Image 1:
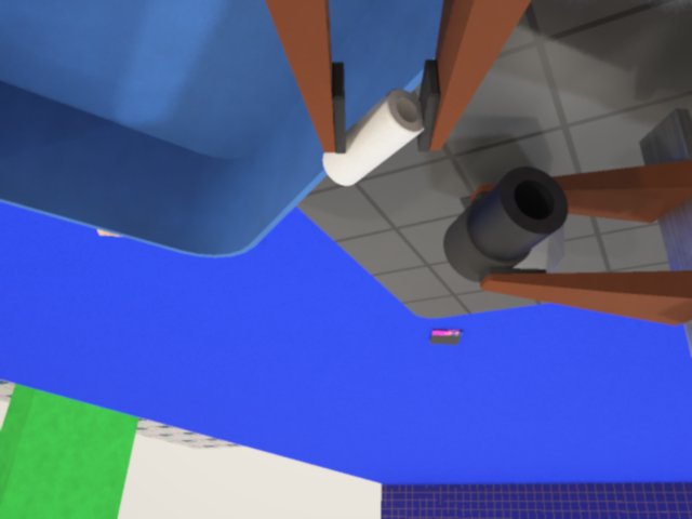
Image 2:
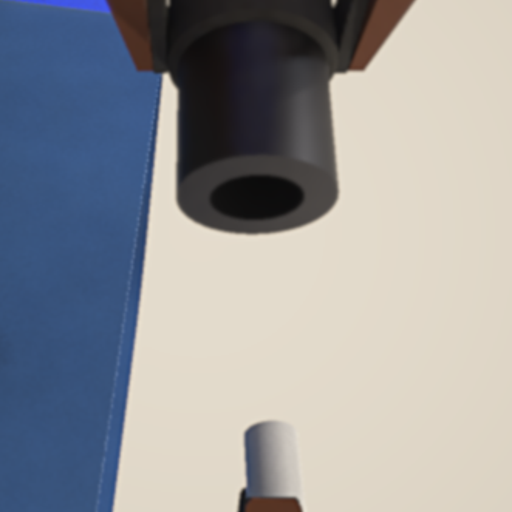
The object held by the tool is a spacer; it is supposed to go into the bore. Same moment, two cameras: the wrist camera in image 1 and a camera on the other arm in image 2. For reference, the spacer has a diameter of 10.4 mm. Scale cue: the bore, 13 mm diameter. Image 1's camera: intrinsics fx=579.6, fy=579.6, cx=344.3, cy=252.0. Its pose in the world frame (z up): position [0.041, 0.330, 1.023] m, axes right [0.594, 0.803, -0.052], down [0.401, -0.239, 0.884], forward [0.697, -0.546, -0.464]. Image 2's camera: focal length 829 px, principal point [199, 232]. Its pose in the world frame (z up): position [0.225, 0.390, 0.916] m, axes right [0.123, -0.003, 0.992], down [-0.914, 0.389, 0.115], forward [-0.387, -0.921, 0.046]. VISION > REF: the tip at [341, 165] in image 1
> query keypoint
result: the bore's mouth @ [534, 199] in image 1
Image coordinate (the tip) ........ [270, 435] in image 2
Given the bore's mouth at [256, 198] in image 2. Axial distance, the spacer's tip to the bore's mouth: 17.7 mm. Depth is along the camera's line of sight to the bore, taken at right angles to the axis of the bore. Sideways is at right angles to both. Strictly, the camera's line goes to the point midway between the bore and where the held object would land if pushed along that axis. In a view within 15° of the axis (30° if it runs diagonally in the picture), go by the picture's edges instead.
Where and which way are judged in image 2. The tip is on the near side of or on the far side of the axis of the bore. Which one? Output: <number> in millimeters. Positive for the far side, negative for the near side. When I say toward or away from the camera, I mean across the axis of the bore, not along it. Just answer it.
+62.3
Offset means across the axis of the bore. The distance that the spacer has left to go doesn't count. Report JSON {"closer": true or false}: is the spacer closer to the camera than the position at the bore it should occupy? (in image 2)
{"closer": false}
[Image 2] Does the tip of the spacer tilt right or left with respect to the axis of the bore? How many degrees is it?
left, 2°
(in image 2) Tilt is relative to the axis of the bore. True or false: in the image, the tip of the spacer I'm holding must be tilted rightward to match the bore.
True
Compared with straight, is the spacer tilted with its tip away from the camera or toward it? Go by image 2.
It's tilted with its tip away from the camera.
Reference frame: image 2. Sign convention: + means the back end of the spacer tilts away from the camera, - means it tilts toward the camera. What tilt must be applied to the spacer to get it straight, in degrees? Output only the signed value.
+18
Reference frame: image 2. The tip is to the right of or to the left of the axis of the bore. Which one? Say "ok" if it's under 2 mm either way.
ok
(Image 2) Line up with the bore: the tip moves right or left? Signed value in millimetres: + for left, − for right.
+0.7
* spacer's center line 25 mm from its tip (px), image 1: [405, 111]
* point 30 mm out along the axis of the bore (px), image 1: [597, 144]
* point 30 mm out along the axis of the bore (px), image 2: [264, 418]
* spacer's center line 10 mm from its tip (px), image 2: [274, 482]
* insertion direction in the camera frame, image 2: [0.00, -0.89, 0.45]
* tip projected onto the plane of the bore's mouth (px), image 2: [266, 347]
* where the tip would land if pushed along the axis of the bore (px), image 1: [327, 198]
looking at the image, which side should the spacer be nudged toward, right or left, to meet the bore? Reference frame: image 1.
right
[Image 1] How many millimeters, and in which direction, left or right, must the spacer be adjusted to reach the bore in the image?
44.7 mm, right
